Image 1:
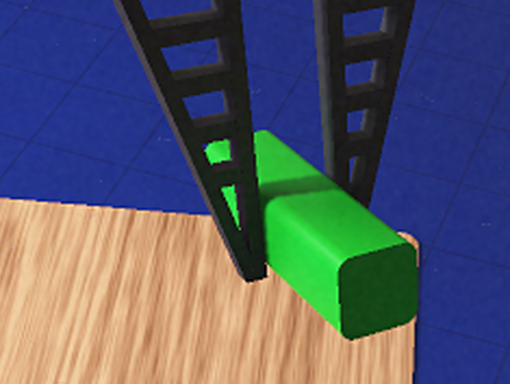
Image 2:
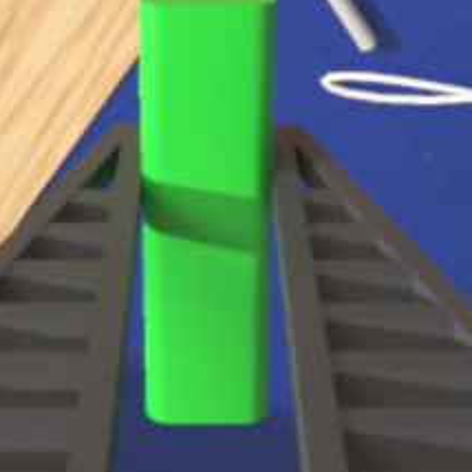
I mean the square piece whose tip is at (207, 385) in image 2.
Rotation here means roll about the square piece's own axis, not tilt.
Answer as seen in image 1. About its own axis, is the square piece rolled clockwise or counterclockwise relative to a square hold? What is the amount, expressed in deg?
0°
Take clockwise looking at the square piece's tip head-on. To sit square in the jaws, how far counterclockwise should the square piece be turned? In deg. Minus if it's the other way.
0
